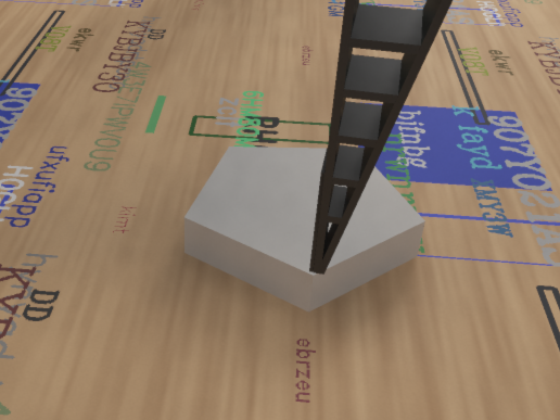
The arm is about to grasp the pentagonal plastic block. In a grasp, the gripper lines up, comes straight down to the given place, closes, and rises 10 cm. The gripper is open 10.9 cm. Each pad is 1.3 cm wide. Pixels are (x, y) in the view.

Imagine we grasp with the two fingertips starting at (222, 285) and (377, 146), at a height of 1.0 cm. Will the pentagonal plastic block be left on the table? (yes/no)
no
